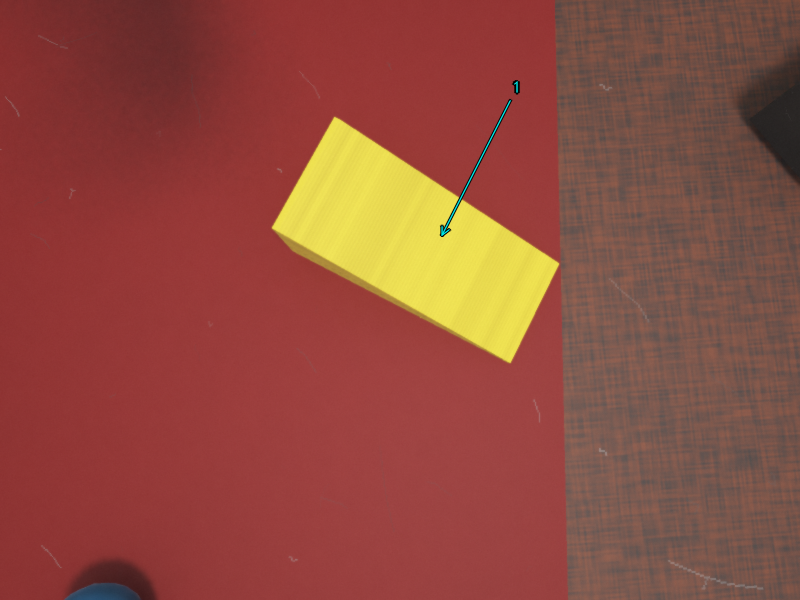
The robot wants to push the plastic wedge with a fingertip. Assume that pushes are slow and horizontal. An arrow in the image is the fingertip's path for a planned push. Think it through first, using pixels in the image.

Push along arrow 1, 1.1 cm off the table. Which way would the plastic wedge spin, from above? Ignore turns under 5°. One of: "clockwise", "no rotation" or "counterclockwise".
Center of mass: (394, 235)
Path: (510, 100) to (442, 235)
Looking along the push, its line passes 1.5 cm left of the center of mass.
Pushing on the left turns it clockwise.
Answer: clockwise
